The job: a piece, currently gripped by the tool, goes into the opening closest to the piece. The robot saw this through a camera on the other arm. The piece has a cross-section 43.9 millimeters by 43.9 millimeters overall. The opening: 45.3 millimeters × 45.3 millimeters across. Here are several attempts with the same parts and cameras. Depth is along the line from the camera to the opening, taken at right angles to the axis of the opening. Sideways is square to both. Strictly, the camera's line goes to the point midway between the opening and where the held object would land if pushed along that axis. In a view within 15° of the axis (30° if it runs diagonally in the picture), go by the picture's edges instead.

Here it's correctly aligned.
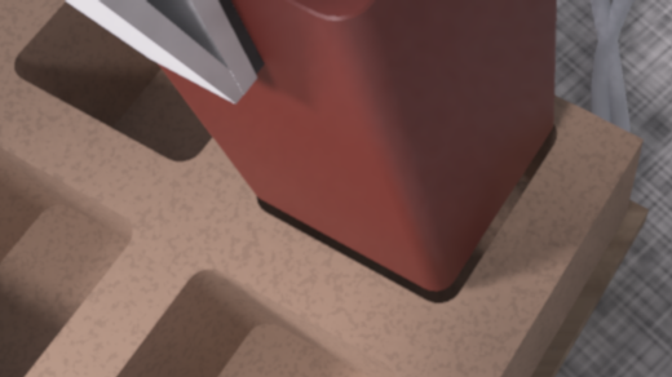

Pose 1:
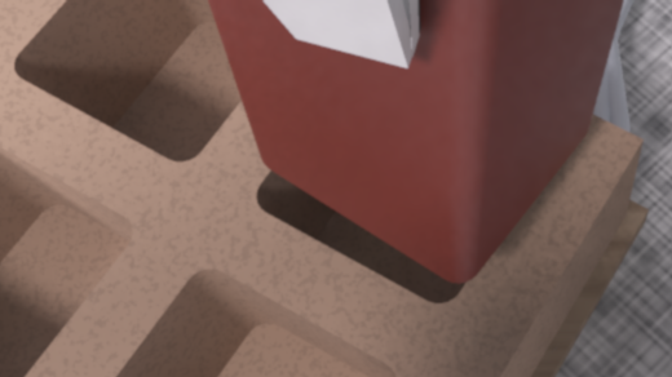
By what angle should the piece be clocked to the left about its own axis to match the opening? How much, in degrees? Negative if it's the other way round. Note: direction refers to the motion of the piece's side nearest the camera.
-3
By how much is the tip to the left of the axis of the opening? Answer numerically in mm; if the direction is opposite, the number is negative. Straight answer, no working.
-5.3
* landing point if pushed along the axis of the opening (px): (441, 176)

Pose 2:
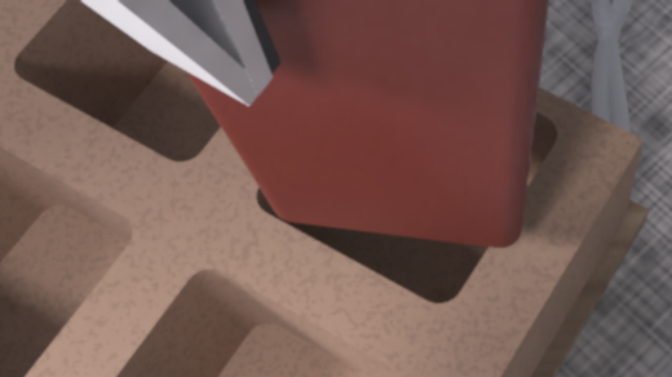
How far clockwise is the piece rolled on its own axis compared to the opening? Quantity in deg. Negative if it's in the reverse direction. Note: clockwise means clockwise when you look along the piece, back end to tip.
-24
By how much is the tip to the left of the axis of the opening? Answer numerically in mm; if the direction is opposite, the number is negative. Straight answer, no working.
-2.9
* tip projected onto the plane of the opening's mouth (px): (423, 158)

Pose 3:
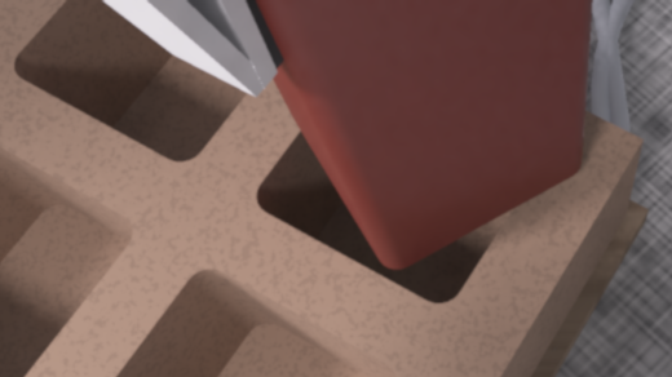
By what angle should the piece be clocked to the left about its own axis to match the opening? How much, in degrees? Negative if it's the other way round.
-29
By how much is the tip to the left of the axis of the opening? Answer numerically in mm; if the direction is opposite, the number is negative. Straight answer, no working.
-6.4
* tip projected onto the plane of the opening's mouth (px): (436, 141)

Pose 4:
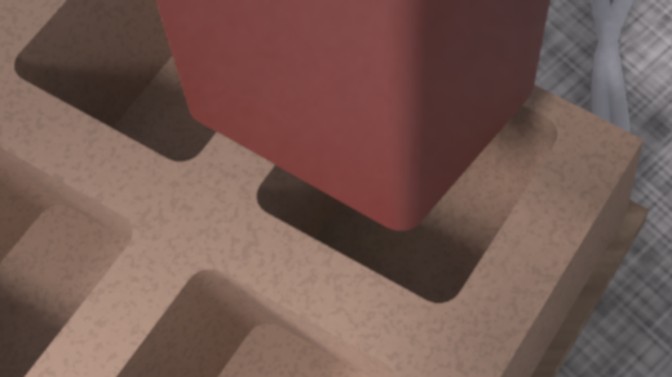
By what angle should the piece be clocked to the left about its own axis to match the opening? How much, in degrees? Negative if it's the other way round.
0
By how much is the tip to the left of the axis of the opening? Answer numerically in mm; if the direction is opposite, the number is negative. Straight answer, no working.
2.7
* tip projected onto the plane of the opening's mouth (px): (392, 154)

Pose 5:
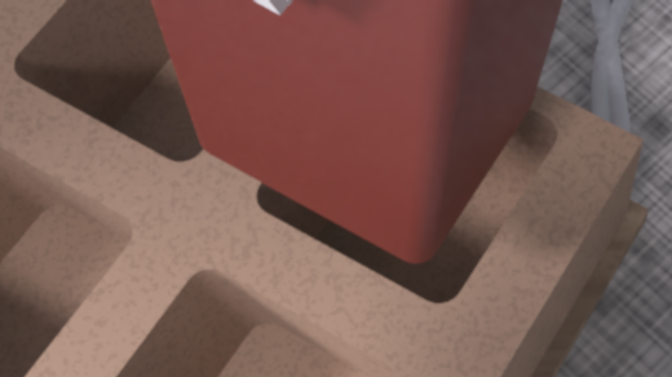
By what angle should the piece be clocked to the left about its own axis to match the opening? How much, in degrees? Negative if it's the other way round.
3
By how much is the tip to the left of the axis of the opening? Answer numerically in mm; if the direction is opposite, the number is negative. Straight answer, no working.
3.0
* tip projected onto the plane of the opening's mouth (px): (393, 164)

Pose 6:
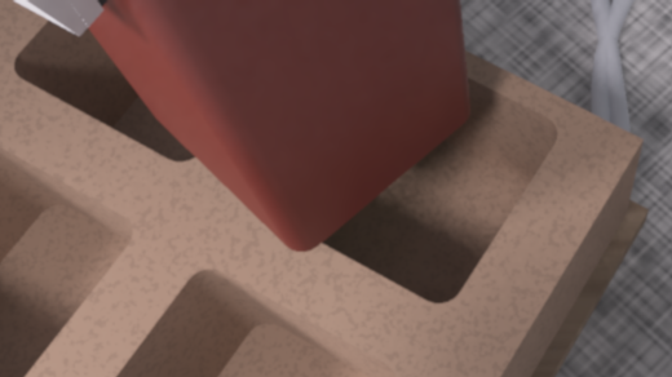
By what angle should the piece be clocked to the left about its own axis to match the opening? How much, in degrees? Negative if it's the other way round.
-15
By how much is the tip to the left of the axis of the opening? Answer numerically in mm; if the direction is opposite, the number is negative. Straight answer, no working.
13.1
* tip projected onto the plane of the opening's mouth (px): (325, 134)

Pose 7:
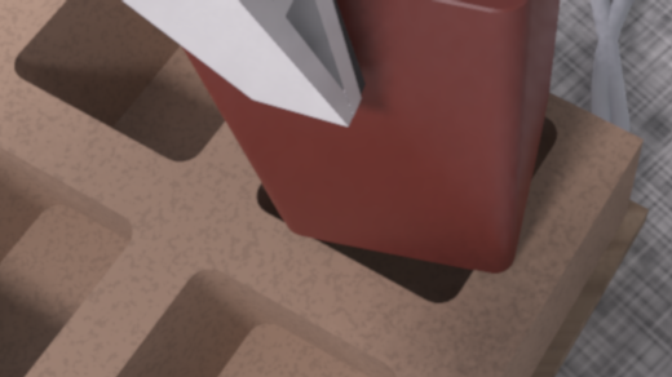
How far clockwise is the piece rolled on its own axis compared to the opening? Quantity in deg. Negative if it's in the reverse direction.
-19
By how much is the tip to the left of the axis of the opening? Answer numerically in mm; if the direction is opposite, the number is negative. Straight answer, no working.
-3.0
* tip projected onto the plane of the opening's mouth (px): (423, 157)
